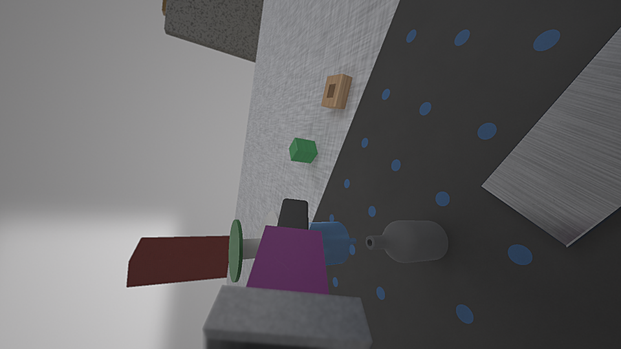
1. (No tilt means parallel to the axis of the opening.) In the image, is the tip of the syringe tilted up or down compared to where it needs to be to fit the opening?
up
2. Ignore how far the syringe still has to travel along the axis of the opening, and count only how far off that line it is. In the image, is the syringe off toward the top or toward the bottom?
Top
